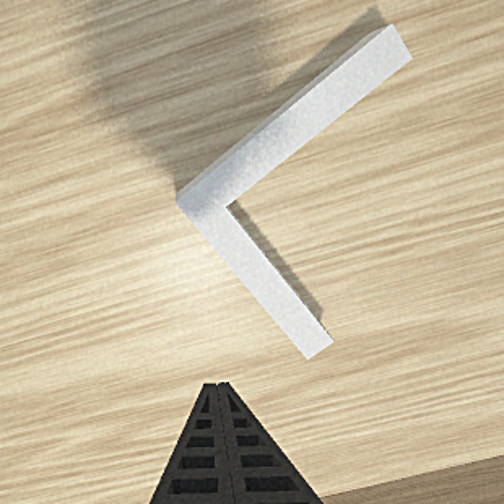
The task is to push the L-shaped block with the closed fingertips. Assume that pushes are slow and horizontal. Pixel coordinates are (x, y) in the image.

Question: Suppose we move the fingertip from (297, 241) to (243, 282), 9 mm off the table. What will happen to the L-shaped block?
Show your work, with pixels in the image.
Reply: In the image, it goes mostly left.
The center of mass is at (273, 202).
The push's line passes below the center of mass.
Pushing left, below the center of mass, turns it clockwise.
Answer: It slides, and turns clockwise by about 15° (seen from above).
